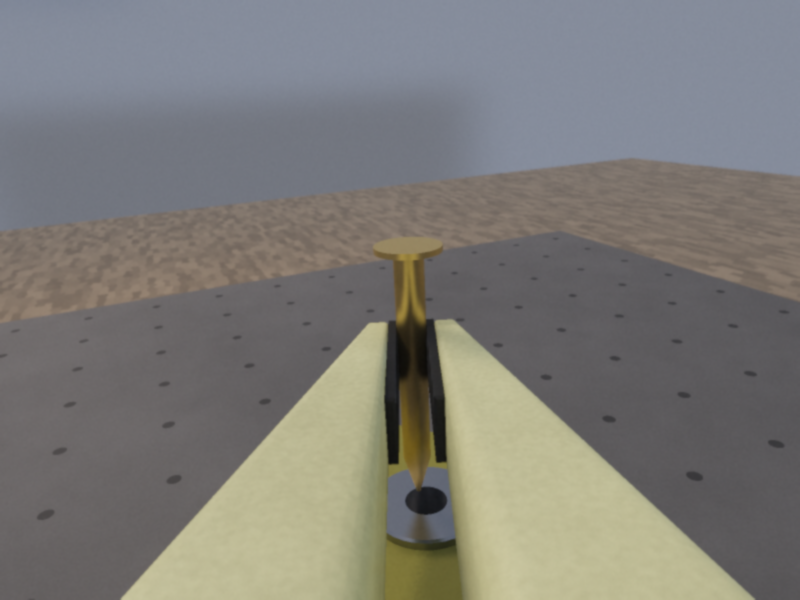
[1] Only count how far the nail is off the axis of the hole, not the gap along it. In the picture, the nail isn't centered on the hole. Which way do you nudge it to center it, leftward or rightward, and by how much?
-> Rightward, 1 mm
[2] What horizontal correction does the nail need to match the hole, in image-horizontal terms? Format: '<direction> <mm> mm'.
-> right 1 mm
